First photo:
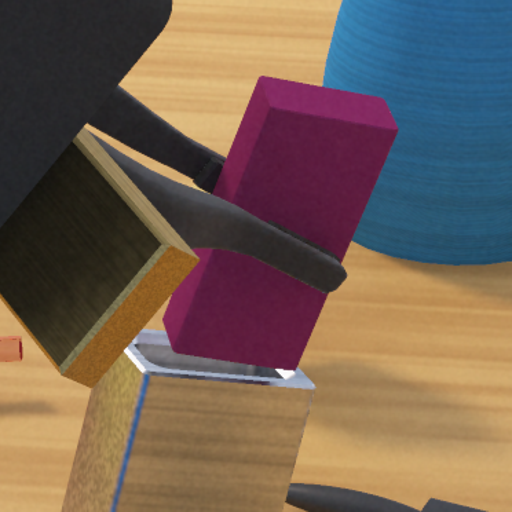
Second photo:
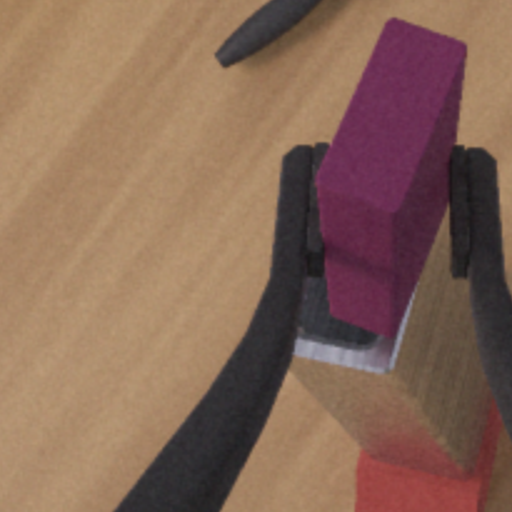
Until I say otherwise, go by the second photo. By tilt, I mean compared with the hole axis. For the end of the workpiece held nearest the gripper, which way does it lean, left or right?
right
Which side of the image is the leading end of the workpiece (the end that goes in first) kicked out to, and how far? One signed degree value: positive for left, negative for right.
14°
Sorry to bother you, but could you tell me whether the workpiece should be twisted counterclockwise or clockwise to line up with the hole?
Counterclockwise
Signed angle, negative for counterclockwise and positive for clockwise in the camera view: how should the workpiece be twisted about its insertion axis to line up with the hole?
-5°
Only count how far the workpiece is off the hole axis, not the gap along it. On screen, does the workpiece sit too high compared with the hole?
No
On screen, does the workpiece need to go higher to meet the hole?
Yes
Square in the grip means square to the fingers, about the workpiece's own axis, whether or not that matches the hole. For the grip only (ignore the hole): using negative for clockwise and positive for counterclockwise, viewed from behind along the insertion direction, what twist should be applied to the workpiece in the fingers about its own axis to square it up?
21°
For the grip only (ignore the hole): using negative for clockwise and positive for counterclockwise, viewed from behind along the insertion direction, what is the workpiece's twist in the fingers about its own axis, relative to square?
-21°
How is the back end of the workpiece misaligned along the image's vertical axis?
Tilted down
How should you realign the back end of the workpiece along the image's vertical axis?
Tilt it up
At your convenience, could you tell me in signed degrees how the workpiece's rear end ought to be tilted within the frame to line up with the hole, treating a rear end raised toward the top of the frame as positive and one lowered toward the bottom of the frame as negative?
+3°
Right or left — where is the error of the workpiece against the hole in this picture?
Right
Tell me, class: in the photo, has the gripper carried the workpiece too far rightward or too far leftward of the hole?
It has carried it too far rightward.
